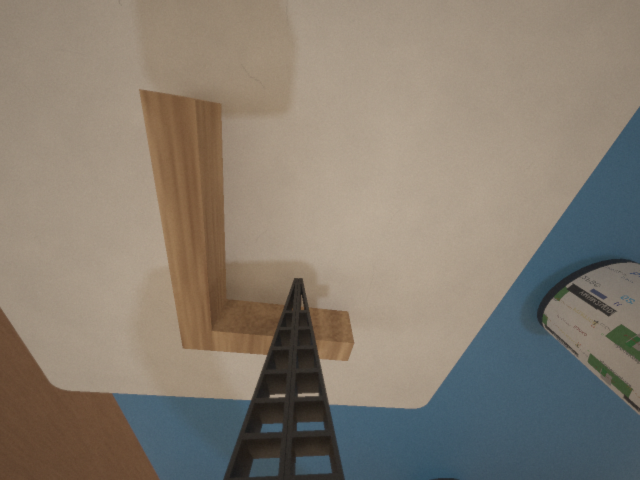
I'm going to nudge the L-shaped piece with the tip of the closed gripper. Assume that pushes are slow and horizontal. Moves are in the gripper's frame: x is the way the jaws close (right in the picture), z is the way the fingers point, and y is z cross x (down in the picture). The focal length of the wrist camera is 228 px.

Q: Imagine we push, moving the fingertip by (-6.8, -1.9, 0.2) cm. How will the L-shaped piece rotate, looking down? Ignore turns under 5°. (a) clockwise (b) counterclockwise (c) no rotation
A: c
